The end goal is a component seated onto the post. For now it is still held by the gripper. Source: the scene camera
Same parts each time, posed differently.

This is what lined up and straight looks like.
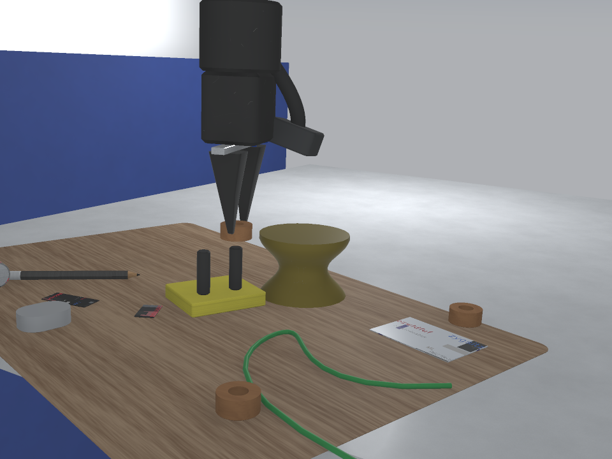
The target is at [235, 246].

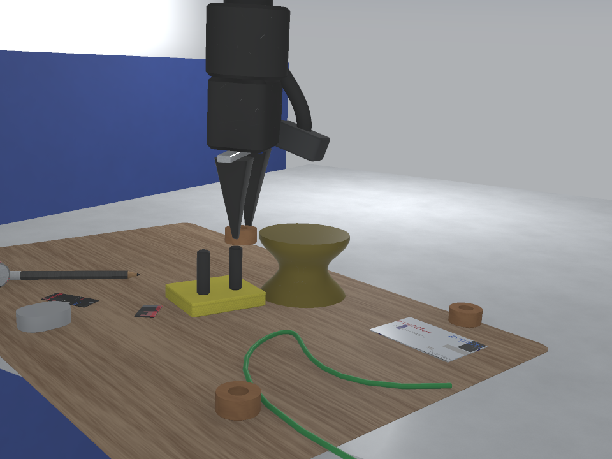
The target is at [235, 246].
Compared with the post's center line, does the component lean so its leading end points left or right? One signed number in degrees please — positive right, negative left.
1
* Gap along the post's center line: 5 mm

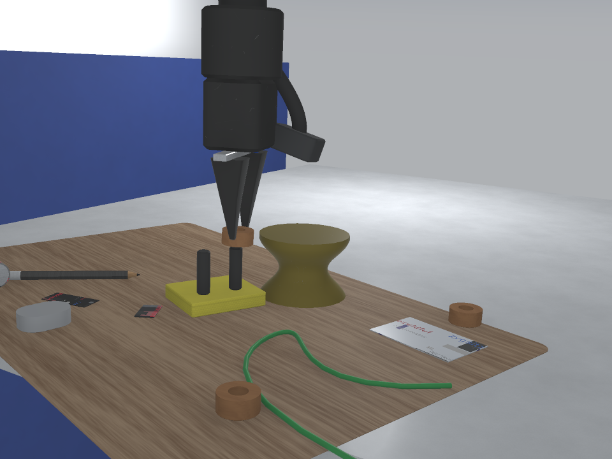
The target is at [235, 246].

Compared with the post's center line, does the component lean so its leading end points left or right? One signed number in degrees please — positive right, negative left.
-2
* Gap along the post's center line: 3 mm

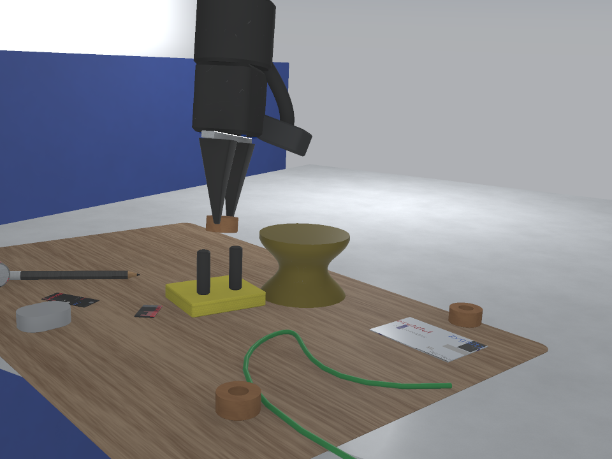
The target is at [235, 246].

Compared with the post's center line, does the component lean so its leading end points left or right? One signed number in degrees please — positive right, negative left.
-3
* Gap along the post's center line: 14 mm

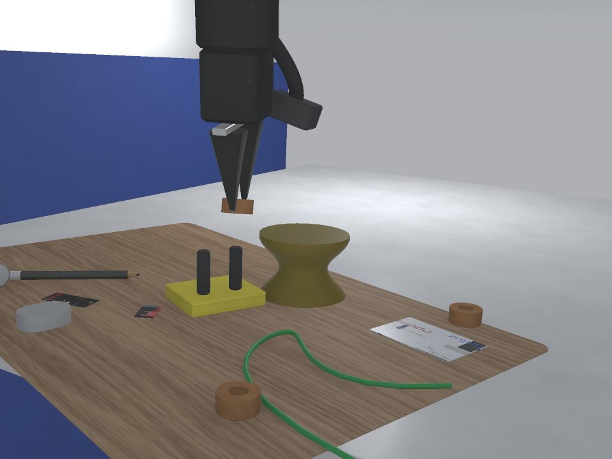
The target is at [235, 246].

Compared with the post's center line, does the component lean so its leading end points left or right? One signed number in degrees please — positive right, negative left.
-3
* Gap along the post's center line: 31 mm

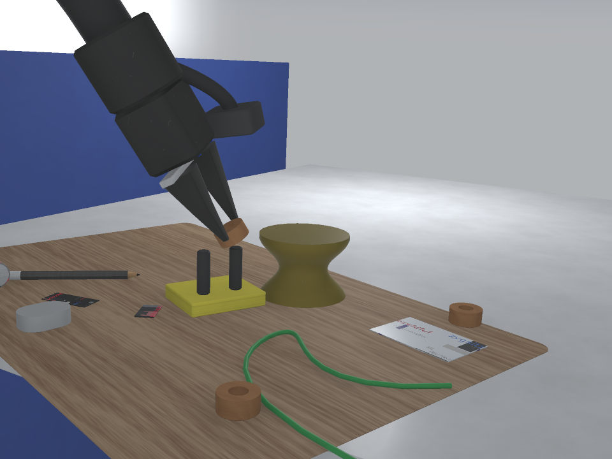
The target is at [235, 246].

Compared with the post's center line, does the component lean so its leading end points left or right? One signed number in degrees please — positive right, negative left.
31
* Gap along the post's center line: 8 mm

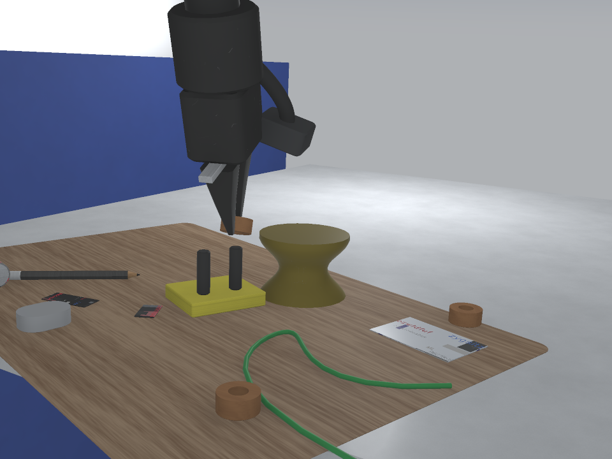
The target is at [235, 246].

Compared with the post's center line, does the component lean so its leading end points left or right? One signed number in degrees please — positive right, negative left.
-6
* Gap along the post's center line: 13 mm

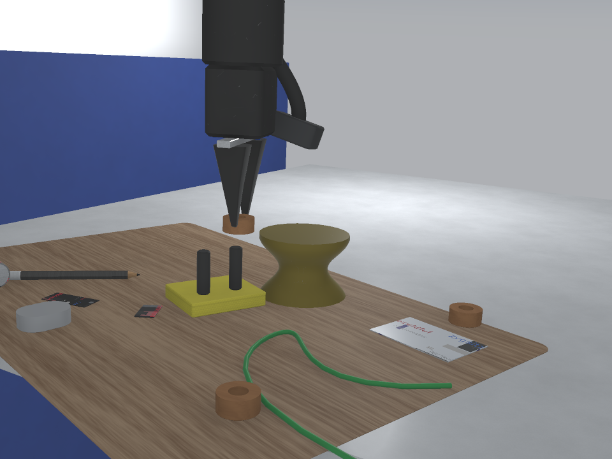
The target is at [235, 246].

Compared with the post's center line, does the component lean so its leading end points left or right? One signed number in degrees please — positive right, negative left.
0
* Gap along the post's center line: 14 mm
